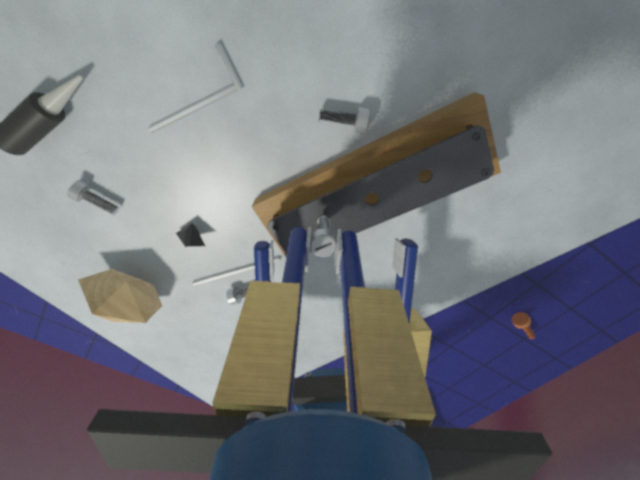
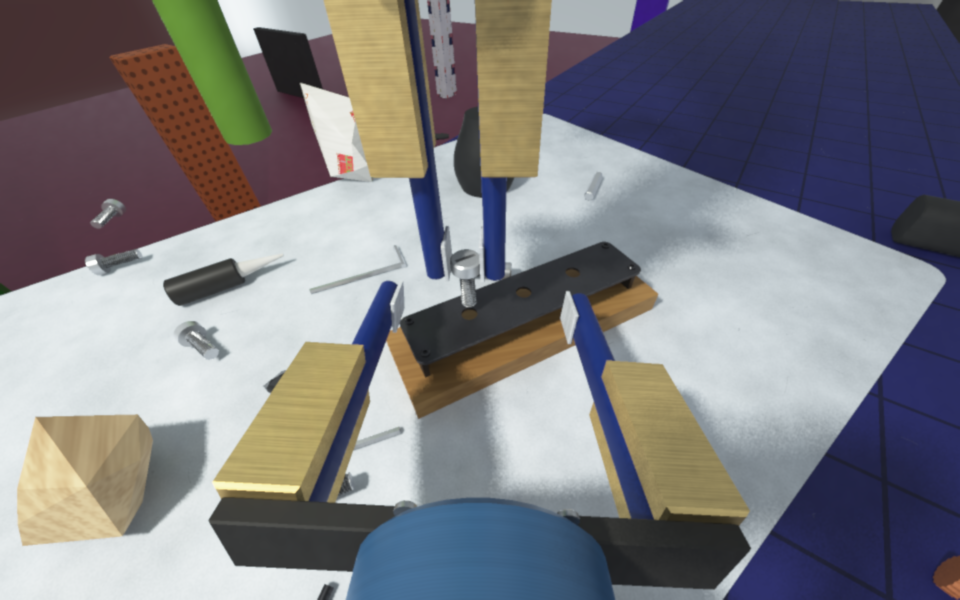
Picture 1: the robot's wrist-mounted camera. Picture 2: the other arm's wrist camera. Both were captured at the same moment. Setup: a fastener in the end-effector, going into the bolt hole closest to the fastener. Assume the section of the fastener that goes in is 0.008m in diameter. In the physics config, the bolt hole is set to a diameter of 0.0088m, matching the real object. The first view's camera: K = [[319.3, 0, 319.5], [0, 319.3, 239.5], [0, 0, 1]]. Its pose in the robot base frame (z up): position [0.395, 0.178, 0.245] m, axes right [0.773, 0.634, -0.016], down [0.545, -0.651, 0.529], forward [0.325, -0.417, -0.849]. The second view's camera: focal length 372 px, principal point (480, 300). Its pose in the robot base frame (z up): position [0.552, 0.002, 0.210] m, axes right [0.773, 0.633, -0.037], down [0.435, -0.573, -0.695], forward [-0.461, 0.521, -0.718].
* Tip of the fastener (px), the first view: (323, 220)
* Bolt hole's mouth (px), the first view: (323, 220)
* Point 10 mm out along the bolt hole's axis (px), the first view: (323, 228)
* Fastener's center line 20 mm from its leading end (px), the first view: (323, 236)
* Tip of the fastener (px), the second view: (469, 302)
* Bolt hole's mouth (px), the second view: (469, 313)
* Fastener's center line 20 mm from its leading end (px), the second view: (466, 274)
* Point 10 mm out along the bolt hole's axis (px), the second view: (468, 300)
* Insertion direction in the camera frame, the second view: [0.04, 0.69, 0.72]
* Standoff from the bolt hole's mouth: 0.0058 m
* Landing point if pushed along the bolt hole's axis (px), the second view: (469, 309)
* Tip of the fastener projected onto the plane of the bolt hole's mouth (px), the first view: (323, 216)

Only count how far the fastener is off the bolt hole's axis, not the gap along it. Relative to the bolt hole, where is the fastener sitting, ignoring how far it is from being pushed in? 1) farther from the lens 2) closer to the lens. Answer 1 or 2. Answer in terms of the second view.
1

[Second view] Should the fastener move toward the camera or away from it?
toward
